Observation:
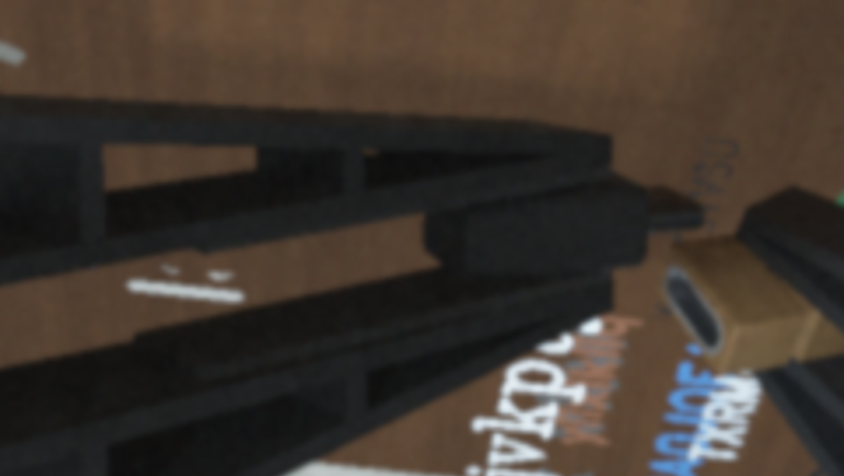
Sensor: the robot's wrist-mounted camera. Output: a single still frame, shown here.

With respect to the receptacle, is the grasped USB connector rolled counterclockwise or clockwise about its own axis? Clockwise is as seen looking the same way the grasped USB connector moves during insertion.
Counterclockwise
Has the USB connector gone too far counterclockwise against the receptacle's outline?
Yes
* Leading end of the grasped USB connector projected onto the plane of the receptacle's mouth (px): (685, 206)
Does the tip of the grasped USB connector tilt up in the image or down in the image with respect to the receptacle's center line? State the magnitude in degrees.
2 degrees down
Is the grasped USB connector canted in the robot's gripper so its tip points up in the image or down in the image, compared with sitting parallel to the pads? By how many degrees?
1 degree down
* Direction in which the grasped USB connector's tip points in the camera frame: [0.90, 0.02, 0.44]
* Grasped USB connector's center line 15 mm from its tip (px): (544, 219)
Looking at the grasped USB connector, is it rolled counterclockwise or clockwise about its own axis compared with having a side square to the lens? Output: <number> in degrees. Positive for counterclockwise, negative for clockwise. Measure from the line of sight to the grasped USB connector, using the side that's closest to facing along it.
-19
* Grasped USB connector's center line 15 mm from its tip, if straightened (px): (546, 225)
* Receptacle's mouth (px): (693, 308)
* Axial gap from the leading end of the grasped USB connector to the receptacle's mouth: 0 mm
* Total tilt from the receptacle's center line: 2 degrees
